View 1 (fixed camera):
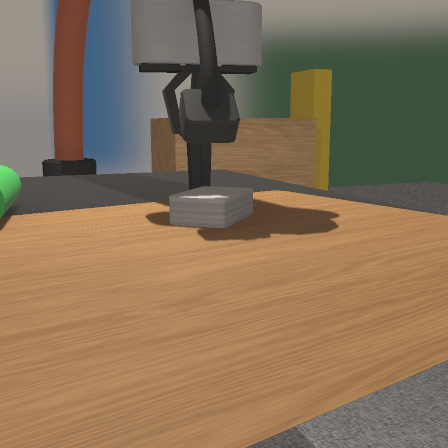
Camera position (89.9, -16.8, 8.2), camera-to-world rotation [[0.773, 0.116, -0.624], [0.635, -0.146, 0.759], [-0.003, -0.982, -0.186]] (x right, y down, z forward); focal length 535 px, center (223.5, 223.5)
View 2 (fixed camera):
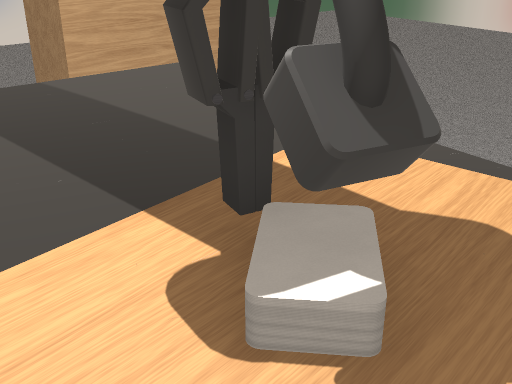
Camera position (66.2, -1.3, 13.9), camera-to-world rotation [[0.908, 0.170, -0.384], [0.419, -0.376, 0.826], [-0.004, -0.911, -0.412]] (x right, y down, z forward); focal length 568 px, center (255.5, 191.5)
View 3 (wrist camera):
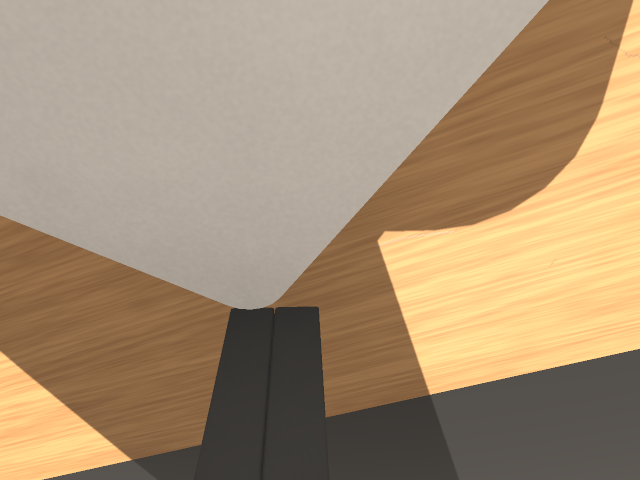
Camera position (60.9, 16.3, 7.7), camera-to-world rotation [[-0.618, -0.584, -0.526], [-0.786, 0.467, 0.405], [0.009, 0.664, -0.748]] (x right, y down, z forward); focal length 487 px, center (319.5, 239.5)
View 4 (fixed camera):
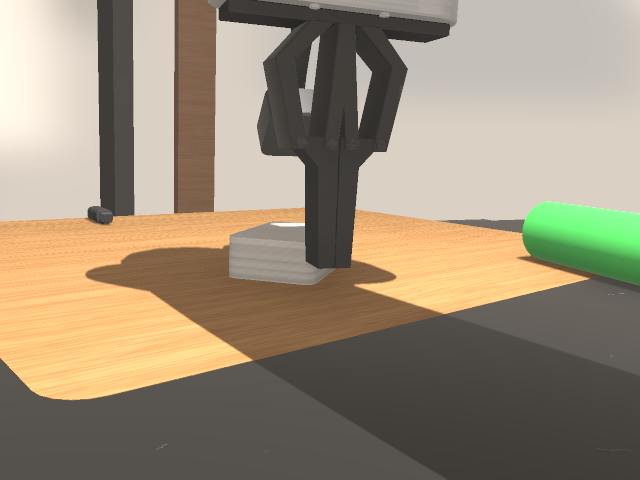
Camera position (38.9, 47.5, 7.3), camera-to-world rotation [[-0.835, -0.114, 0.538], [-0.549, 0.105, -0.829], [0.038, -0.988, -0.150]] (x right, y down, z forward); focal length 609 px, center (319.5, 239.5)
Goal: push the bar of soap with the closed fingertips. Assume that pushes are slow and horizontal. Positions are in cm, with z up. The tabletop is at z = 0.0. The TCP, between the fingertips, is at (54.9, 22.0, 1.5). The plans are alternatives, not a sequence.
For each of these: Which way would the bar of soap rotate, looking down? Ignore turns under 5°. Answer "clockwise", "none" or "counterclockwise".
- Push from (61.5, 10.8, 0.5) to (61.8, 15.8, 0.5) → counterclockwise
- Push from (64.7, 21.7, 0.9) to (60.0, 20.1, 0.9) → counterclockwise
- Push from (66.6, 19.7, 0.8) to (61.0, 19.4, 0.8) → counterclockwise
